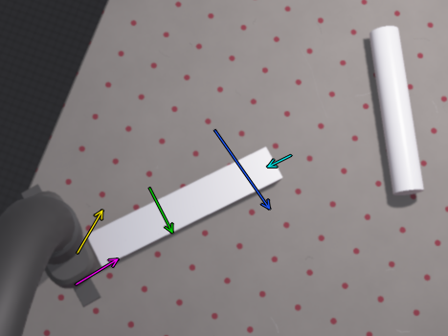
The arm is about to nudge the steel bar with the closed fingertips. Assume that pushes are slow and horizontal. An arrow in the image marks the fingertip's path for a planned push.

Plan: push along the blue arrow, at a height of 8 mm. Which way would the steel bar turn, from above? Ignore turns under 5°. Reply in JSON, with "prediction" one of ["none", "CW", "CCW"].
{"prediction": "CW"}
